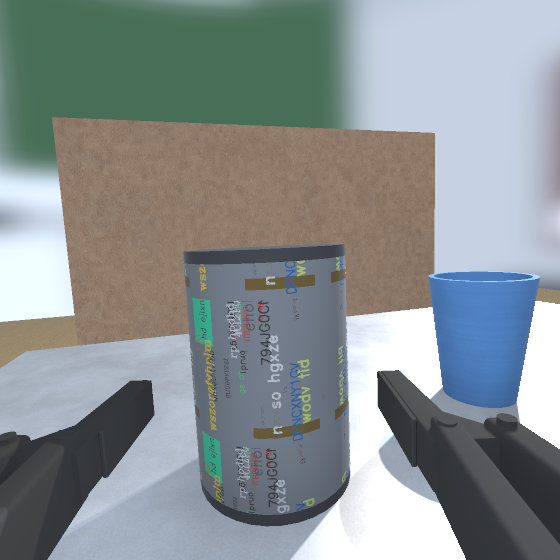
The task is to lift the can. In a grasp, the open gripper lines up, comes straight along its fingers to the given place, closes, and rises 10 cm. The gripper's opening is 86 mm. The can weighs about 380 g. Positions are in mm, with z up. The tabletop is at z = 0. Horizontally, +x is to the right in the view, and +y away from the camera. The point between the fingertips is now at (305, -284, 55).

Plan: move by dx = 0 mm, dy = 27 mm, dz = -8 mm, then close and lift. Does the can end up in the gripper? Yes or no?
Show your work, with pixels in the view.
Open fingertips: (175, 388) and (361, 381)
Their height above the table: 47 mm
Way in: clear.
The fingers overlap it by 28 mm from their tips.
Width at the pads: 70 mm
Once gripped, the pads press on it about 20° from head-on.
Weight: about 380 g
Center of mass: (270, 360)
The pads can hold that.
Answer: Yes
